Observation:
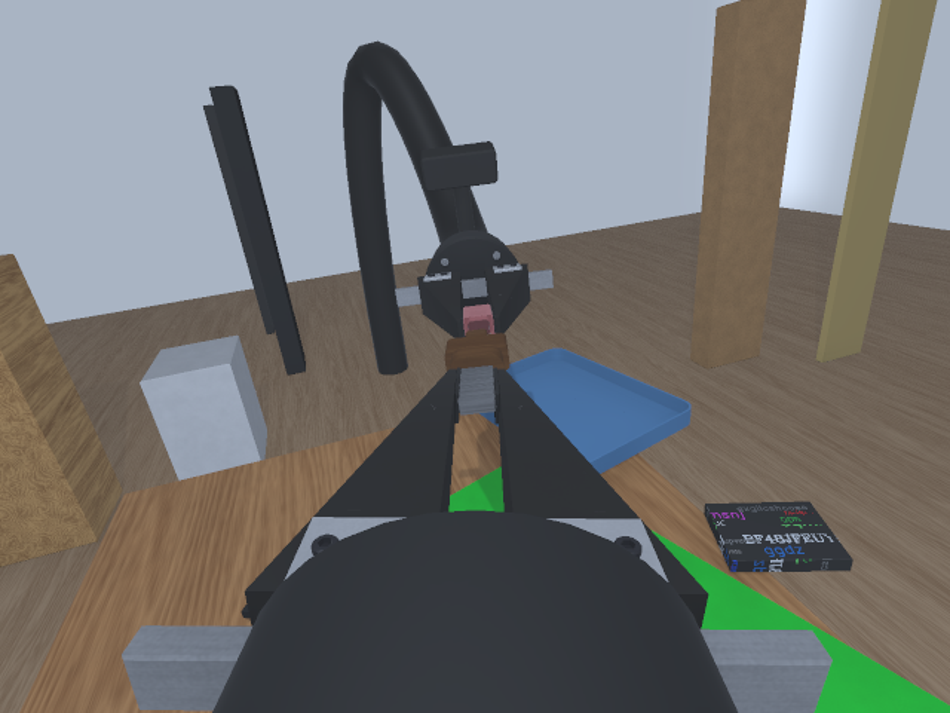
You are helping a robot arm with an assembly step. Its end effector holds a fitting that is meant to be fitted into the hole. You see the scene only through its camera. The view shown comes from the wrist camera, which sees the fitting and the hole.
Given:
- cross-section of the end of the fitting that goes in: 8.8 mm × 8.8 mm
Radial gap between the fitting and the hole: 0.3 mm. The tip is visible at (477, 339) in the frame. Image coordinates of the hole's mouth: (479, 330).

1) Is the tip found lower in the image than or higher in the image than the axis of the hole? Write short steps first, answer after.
Tip at (477, 339), hole at (479, 330)
Gap along the axis ≈ 23.4 mm
Pushed straight in, it lands at (475, 325)
Its miss has a component of 5.3 px toward the top of the picture
Scale that way ≈ 2.16 px/mm
Offset = 5.3 / 2.16 = 2.5 mm
Answer: Higher
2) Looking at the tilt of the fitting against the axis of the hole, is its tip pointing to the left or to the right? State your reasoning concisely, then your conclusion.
Tip at (477, 339)
50 mm back along its center line: (477, 392)
If it were straight, that would be at (481, 381)
The difference has a component of 4.3 px to the left
At about 3.15 px/mm, that's 4.3 / 3.15 = 1.4 mm
Its back end leans asin(1.4 / 50) = 2° that way, so its tip points to the right
Answer: Right
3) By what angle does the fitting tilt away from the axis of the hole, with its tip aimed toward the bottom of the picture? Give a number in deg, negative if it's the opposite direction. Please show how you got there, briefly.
Tip at (477, 339)
50 mm back along its center line: (477, 392)
If it were straight, that would be at (481, 381)
The difference has a component of 10.8 px toward the bottom of the picture
At about 2.95 px/mm, that's 10.8 / 2.95 = 3.7 mm
Its back end leans asin(3.7 / 50) = 4° that way, so its tip points toward the top of the picture
Answer: -4
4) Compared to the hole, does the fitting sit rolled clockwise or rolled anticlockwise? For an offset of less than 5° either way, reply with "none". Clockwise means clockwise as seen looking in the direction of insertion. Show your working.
Across its tip, its midline runs from (467, 340) to (487, 338)
Matched to the hole, that would run from (467, 340) to (487, 338)
So it's rolled about 0°
Answer: none
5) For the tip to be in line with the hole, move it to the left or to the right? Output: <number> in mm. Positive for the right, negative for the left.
1.6
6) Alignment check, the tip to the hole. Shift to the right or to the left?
Right
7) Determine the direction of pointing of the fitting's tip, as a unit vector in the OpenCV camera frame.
[0.01, -0.37, 0.93]
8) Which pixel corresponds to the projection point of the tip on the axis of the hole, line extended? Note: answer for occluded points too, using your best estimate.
(481, 345)
